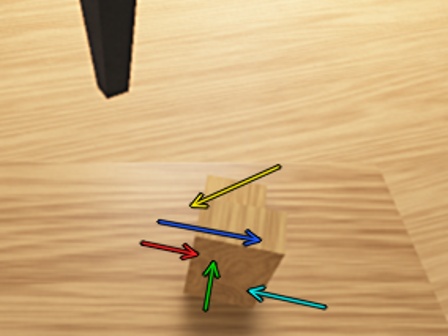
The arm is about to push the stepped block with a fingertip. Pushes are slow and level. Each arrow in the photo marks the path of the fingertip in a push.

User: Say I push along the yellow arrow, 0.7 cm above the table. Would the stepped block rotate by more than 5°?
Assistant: Yes.
